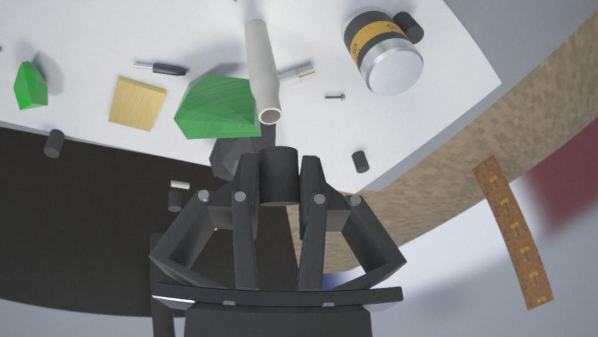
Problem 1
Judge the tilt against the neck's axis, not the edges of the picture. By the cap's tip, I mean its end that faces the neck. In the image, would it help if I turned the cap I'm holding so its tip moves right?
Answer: No

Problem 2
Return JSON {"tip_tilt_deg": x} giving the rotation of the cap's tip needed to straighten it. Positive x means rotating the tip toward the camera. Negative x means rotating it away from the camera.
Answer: {"tip_tilt_deg": -19}

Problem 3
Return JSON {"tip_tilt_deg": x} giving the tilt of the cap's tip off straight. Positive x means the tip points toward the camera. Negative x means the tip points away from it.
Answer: {"tip_tilt_deg": 19}

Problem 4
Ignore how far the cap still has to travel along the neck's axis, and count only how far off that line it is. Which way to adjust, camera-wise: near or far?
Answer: Far.

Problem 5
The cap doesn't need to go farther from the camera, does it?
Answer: Yes, it does.
